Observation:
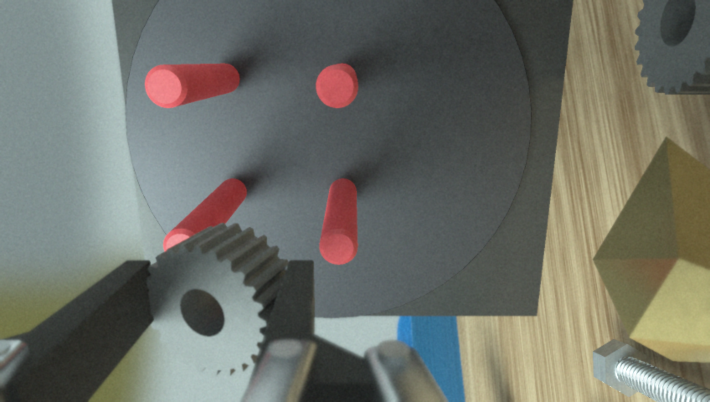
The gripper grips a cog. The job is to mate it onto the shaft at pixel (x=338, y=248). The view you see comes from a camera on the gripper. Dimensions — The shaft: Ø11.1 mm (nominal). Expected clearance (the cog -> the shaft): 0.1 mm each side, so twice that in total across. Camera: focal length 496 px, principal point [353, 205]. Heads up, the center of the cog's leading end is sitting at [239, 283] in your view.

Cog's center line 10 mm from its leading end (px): [215, 302]
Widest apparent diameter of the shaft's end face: 30 px
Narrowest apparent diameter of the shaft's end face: 28 px
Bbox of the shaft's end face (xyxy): [323, 234, 353, 262]
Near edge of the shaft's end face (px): [342, 234]
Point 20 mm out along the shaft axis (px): [336, 277]
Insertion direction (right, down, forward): [0.00, -0.28, 0.96]
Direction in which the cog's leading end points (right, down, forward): [0.34, -0.28, 0.90]
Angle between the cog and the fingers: 20°
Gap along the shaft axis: 2.3 cm
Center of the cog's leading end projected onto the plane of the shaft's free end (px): [257, 249]

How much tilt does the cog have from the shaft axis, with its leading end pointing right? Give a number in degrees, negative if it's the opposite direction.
19

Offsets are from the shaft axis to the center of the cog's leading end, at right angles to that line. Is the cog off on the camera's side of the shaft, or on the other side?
the other side

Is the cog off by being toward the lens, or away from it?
Away from the lens, 7 mm.

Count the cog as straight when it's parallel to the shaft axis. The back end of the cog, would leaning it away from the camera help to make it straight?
No

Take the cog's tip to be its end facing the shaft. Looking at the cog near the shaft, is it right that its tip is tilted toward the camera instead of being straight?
Yes
